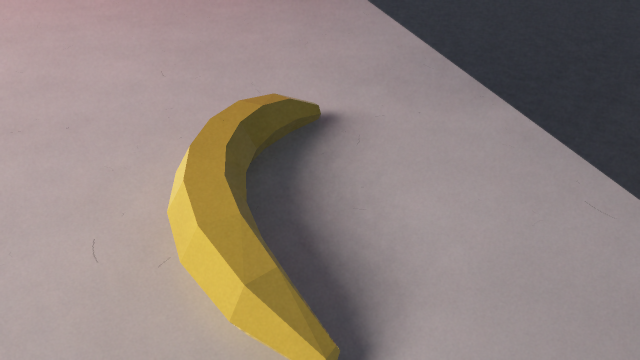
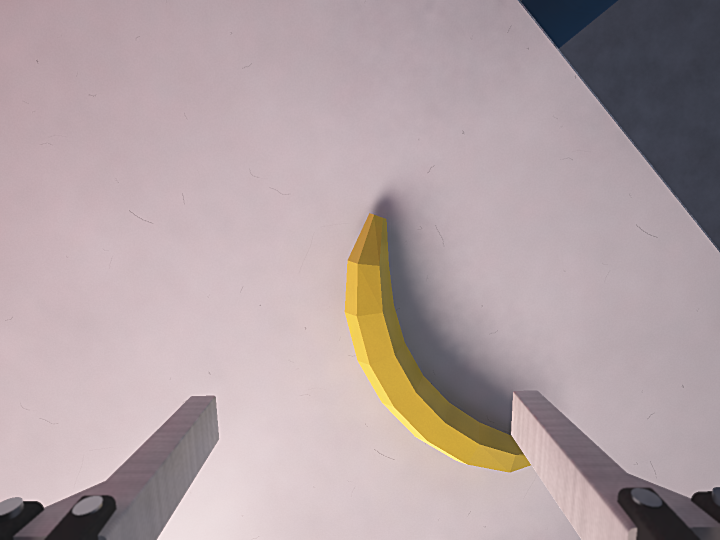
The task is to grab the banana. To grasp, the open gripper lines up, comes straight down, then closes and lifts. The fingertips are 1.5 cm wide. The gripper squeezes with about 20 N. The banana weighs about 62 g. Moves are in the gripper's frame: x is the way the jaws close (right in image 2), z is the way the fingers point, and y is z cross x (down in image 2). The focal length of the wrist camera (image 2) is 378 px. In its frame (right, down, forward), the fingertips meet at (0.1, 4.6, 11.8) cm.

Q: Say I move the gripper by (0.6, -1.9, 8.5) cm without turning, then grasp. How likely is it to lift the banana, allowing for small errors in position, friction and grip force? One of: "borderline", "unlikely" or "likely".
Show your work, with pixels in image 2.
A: Open fingertips: (286, 297) and (461, 294)
Their height above the table: 0.7 cm
Way in: clear.
The fingers overlap it by 1.5 cm from their tips.
Width at the pads: 2.5 cm
Once gripped, the pads press on it about 10° from head-on.
Weight: about 62 g
Center of mass: (418, 377), 4.9 cm horizontally from the middle of where it's gripped
The pads can hold that.
Answer: likely

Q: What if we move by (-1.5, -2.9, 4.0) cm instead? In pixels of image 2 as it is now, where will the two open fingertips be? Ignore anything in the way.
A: (212, 297) and (439, 294)
